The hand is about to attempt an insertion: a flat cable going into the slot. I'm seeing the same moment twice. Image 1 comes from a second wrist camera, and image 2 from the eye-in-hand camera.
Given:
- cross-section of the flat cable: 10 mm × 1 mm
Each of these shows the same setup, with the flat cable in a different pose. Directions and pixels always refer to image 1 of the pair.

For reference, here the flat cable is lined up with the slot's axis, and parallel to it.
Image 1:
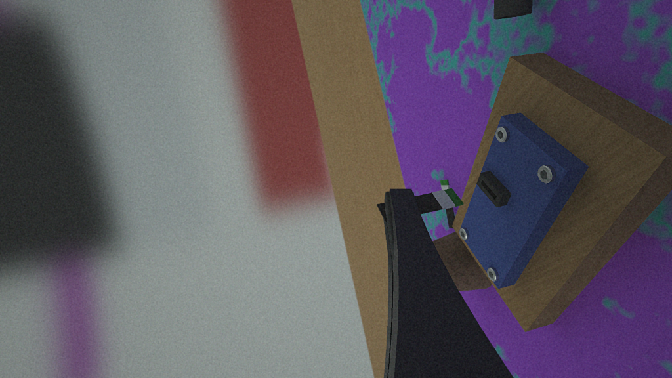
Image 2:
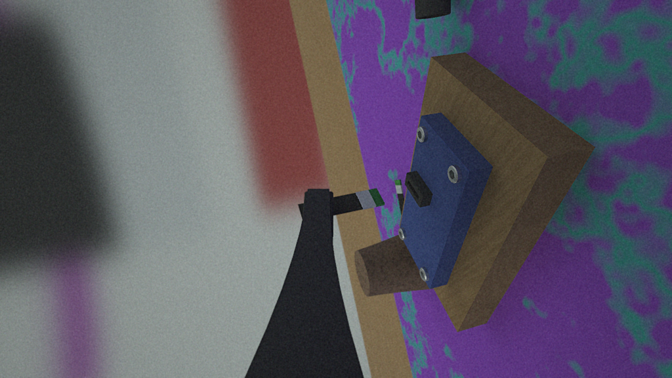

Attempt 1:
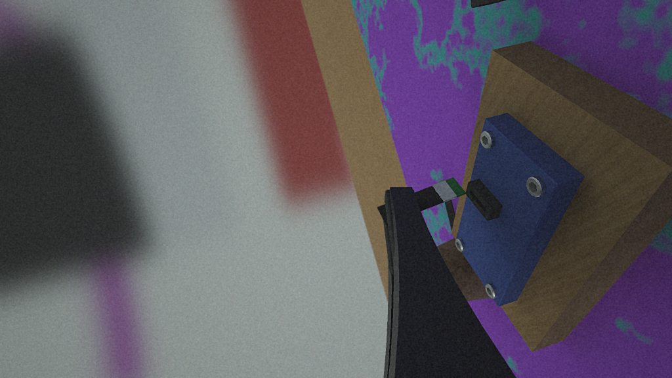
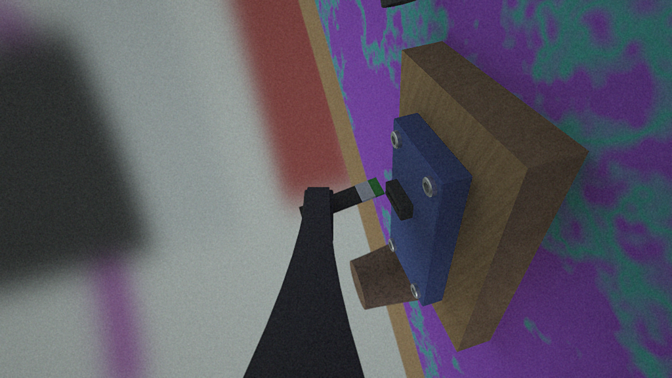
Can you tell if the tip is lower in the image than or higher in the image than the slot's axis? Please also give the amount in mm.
higher, 8.1 mm

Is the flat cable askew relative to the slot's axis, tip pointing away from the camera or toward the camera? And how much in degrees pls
toward, 7 degrees

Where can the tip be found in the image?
(459, 185)

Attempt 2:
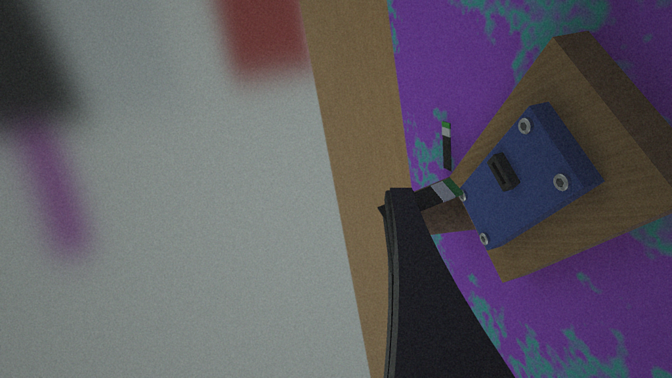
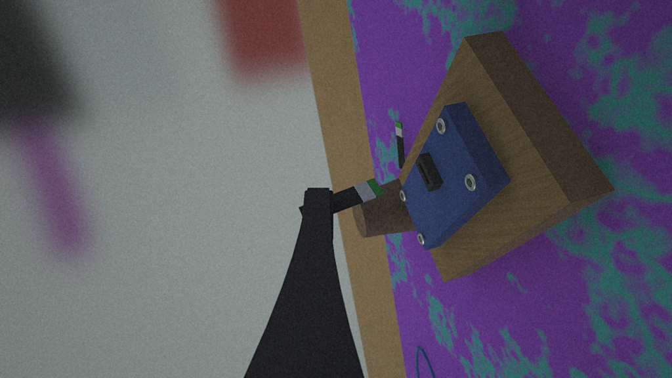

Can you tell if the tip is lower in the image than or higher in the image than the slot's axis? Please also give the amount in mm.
lower, 0.9 mm

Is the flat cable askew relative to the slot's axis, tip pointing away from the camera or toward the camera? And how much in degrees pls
toward, 2 degrees

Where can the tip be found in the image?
(456, 185)

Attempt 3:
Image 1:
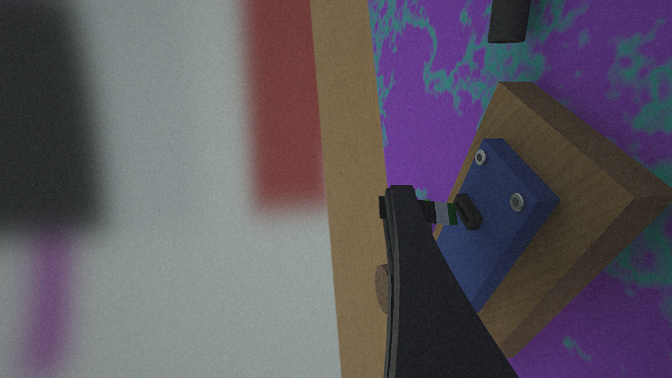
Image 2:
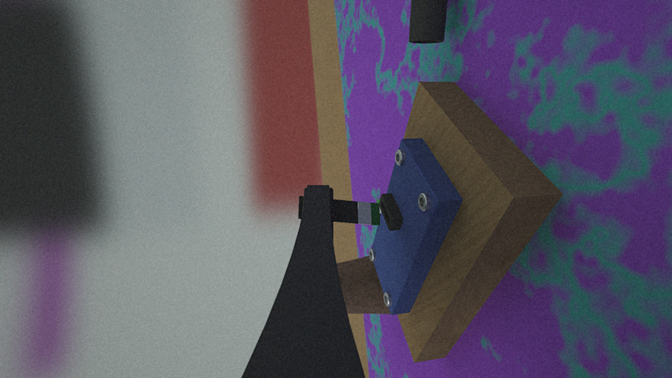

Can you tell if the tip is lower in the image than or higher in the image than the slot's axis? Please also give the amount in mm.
lower, 0.9 mm

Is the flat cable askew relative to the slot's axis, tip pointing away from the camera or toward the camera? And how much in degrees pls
away, 2 degrees

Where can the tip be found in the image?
(455, 214)

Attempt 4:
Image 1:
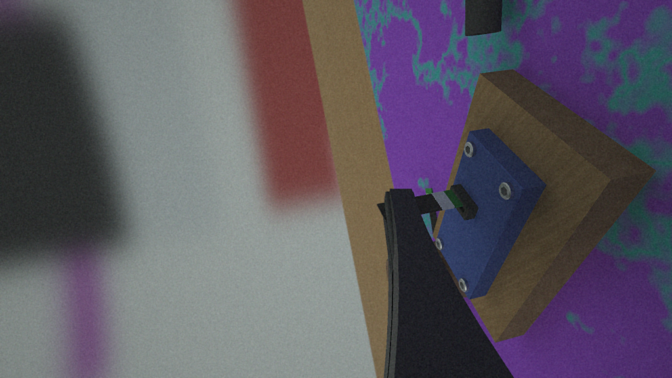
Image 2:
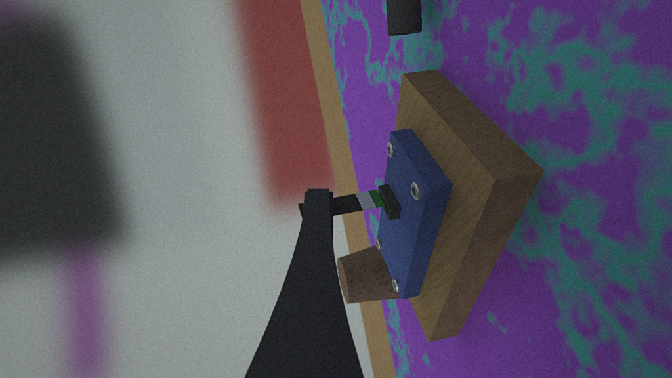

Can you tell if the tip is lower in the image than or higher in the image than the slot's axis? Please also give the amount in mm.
higher, 2.2 mm

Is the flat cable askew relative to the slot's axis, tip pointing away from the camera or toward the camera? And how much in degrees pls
away, 3 degrees

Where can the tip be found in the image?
(456, 197)

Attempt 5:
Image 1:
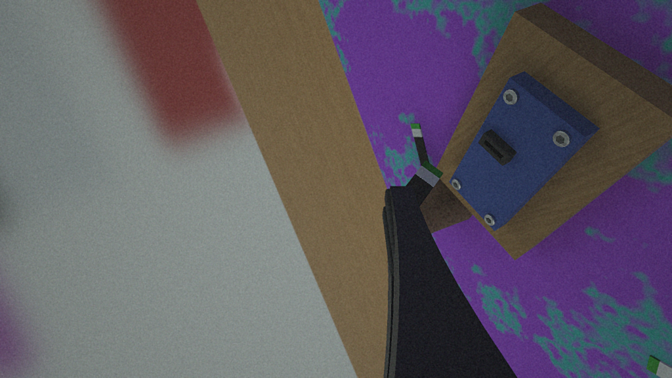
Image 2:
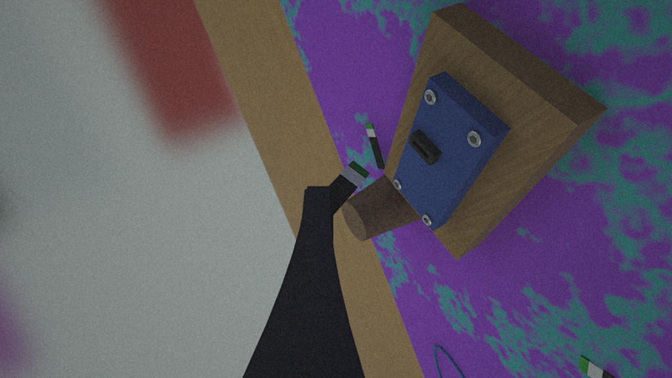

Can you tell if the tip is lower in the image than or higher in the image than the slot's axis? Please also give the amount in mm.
higher, 5.1 mm

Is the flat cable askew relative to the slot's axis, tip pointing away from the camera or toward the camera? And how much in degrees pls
away, 9 degrees

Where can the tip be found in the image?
(434, 167)
